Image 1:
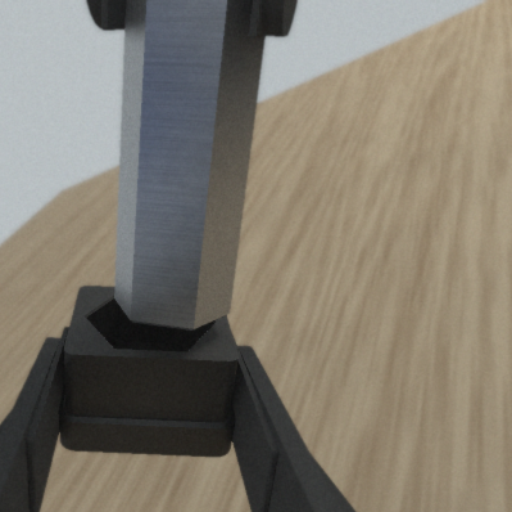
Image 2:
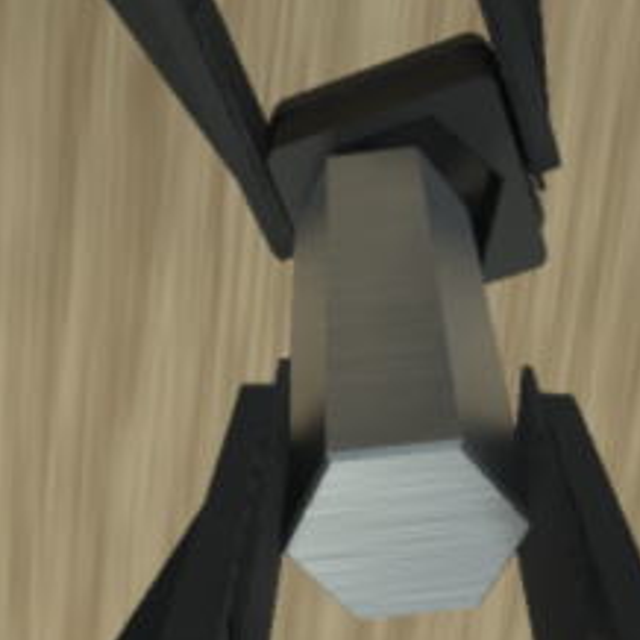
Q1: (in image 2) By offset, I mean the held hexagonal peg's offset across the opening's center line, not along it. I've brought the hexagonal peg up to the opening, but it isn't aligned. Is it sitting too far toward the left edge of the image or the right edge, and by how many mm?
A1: The left edge, 4.2 mm
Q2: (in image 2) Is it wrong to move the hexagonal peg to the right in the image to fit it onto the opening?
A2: No
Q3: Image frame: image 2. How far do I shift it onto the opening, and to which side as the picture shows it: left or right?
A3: 4.2 mm to the right
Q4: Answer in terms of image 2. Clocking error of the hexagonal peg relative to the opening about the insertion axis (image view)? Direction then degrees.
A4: CW 12.7 deg
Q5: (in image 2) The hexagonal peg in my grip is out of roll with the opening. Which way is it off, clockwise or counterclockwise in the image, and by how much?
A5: Clockwise, by 12.7°.
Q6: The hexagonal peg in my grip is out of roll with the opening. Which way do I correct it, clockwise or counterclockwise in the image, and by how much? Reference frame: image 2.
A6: Counterclockwise, by 12.7°.
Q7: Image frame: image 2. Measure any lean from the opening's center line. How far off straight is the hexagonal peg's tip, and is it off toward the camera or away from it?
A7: 6.9°, toward the camera
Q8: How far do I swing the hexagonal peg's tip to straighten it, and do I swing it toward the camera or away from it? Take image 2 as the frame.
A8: 6.9°, away from the camera
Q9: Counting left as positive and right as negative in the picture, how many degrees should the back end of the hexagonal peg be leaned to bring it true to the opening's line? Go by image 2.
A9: 1.6°
